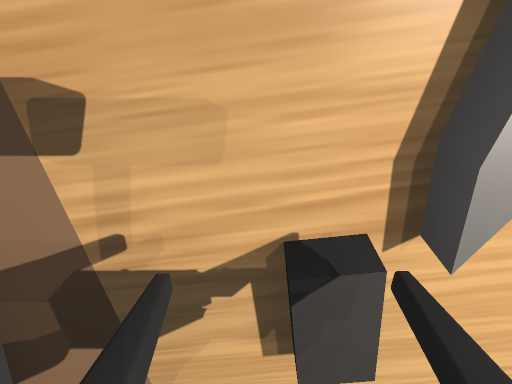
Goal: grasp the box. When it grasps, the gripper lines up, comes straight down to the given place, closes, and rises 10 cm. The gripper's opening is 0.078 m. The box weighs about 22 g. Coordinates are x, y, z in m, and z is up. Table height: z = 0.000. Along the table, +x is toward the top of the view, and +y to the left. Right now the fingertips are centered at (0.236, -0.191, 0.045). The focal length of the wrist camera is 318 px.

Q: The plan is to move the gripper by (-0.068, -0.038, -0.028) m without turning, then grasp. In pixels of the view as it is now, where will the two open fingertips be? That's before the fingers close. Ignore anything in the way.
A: (271, 338) and (417, 336)

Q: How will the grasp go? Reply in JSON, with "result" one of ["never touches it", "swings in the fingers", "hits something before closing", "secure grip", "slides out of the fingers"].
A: {"result": "secure grip"}

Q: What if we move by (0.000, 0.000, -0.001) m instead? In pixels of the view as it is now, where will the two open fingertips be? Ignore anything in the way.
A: (171, 279) and (391, 277)

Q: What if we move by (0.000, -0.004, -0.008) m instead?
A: (187, 266) and (396, 264)
